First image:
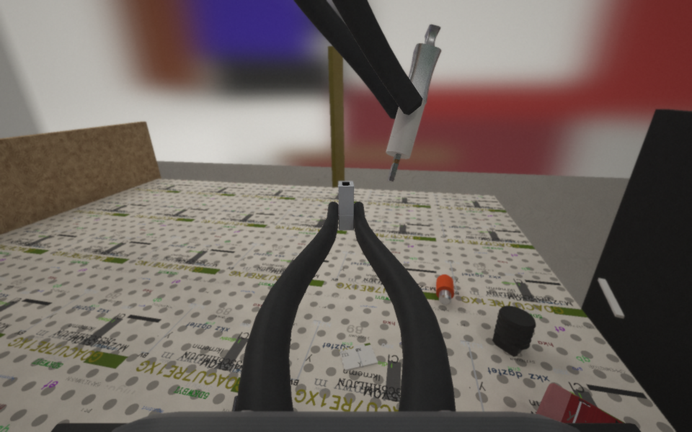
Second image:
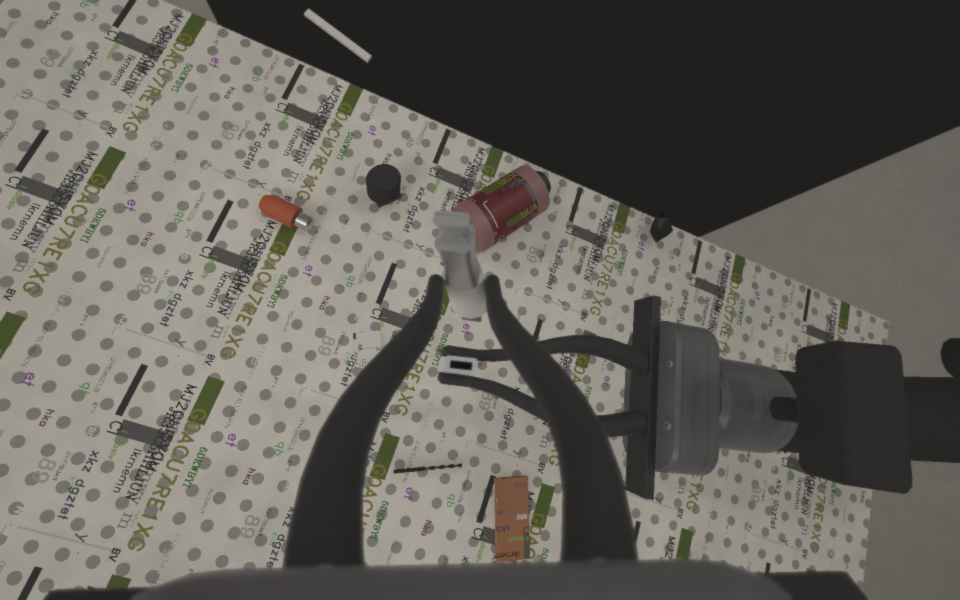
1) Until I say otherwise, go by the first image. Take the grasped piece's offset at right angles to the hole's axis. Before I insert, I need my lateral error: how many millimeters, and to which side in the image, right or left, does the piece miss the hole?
23.5 mm, right
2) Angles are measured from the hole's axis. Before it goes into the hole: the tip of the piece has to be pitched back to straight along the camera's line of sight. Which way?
Away from the lens
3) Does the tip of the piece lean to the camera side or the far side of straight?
It leans to the camera side, by 13.9°.
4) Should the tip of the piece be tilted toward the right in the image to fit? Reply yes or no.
yes
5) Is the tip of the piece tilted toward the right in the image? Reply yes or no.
no
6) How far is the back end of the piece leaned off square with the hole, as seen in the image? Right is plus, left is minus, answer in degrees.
14.5°
